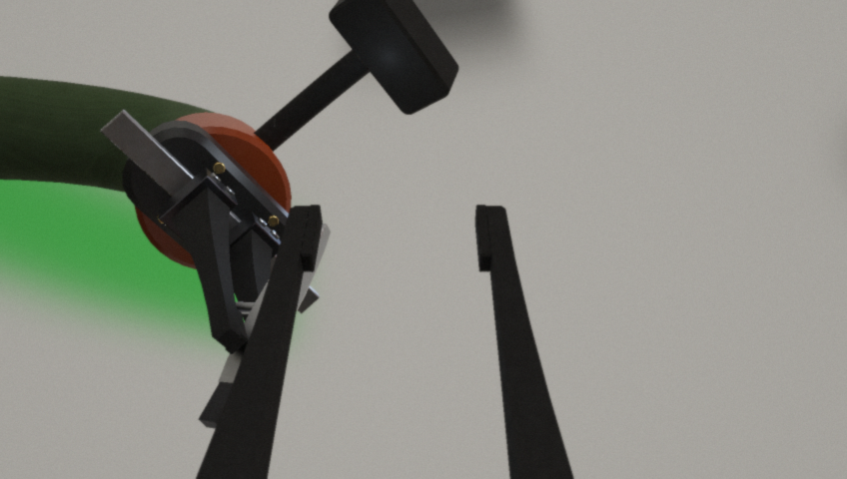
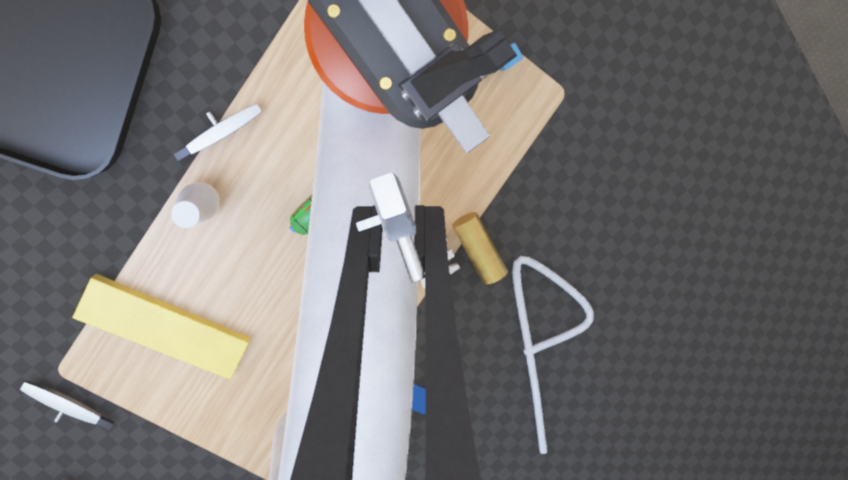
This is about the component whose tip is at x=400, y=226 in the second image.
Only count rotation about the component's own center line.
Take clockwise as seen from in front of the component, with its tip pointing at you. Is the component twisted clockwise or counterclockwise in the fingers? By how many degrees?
19° clockwise
